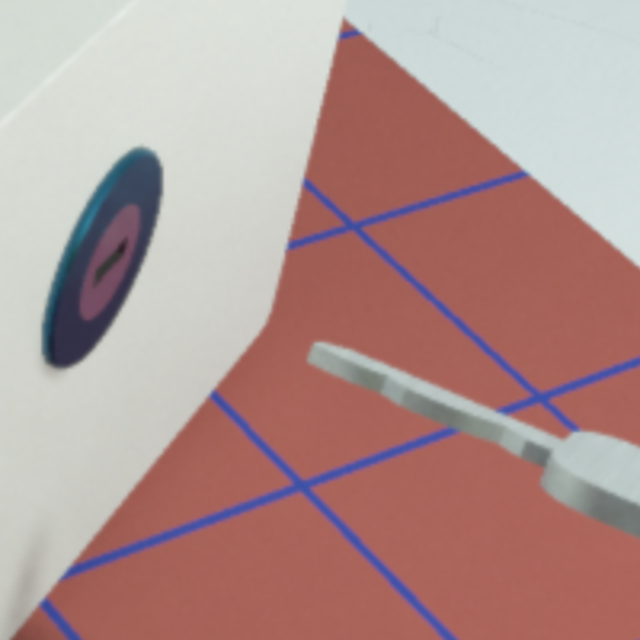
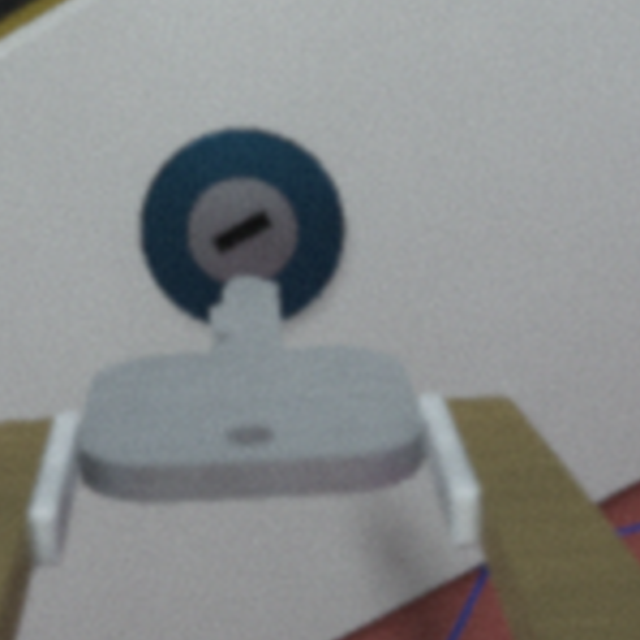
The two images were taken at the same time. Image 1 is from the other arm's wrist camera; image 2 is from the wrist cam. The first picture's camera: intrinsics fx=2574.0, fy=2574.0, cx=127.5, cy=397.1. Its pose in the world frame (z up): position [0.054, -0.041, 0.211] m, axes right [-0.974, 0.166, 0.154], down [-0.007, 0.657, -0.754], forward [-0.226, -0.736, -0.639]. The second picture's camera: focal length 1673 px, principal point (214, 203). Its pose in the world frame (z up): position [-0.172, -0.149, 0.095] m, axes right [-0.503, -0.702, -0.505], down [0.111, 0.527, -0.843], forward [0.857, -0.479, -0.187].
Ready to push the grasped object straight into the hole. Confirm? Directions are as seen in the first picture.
Not yet. Twist the grasped object 27 degrees anticlockwise, as seen from its tail end. Then slide it straight in.
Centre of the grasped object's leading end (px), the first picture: (312, 351)
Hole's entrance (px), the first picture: (109, 262)
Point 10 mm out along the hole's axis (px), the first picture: (196, 300)
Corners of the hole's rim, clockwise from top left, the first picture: (127, 235), (124, 254), (91, 288), (95, 270)
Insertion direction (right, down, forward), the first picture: [-0.88, -0.40, 0.26]
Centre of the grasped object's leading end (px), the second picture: (243, 286)
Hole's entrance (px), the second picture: (242, 232)
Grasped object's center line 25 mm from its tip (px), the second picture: (246, 361)
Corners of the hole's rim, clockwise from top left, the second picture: (210, 238), (263, 208), (274, 225), (220, 255)
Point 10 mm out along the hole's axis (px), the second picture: (242, 253)
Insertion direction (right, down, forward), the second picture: [0.01, -0.23, 0.97]
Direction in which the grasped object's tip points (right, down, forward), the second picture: [0.00, -0.22, 0.98]
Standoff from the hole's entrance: 23.1 mm
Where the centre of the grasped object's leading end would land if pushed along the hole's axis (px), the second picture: (242, 232)
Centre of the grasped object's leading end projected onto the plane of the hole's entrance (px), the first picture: (109, 262)
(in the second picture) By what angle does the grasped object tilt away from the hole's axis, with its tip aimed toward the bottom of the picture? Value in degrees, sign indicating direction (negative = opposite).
0
